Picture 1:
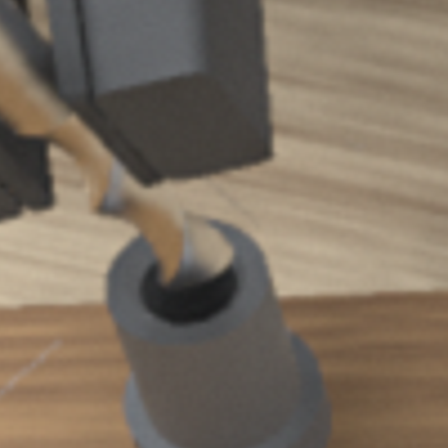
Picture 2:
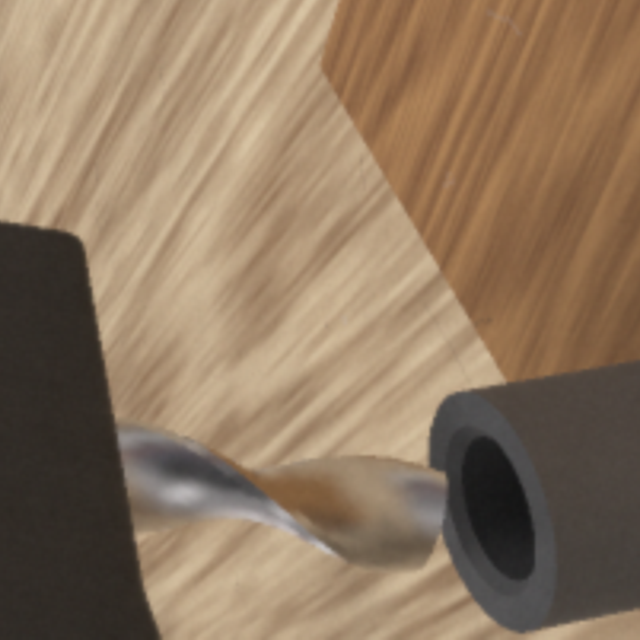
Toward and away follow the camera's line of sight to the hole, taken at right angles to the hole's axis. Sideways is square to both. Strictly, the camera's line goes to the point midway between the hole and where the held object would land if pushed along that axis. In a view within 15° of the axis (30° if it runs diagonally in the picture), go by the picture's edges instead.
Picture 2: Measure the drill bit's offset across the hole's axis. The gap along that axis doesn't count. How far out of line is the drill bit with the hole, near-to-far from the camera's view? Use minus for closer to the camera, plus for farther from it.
+1.8 mm

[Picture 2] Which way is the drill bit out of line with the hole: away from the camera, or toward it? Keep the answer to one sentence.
It is out of line away from the camera.

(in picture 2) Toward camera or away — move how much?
1.8 mm toward the camera.

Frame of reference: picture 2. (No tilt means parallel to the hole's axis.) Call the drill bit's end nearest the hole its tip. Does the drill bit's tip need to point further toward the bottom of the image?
No

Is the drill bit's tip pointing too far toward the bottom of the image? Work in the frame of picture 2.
Yes

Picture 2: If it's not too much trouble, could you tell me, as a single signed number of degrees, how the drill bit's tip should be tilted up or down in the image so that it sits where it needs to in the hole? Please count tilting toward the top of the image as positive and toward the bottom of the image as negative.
+17°
